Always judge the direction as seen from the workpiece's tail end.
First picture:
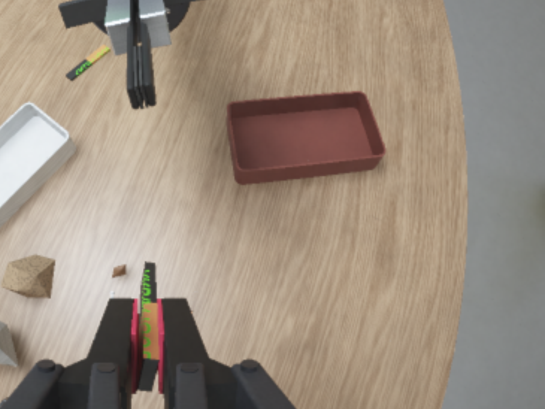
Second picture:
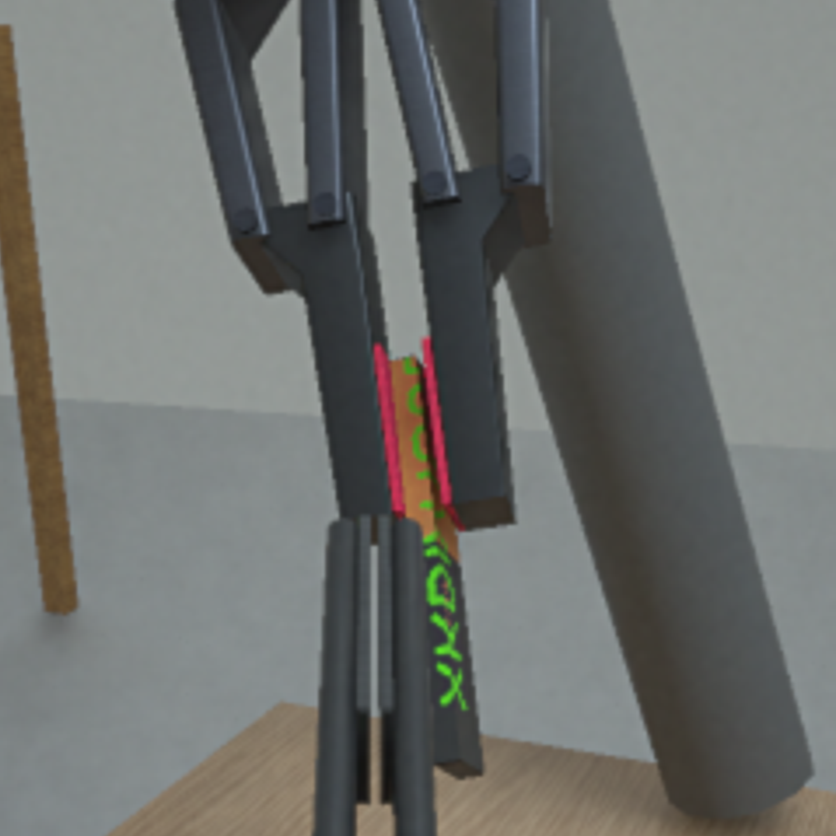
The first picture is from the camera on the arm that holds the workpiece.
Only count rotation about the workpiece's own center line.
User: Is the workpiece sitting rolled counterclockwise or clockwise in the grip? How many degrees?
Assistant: clockwise, 9 degrees
